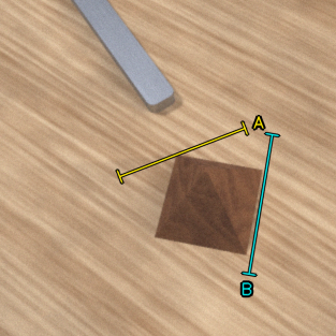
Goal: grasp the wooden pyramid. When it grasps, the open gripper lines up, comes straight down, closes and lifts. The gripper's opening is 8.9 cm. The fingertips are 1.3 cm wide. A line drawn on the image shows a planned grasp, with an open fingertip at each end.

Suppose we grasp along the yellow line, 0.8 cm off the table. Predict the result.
It slips out of the fingers as they lift.
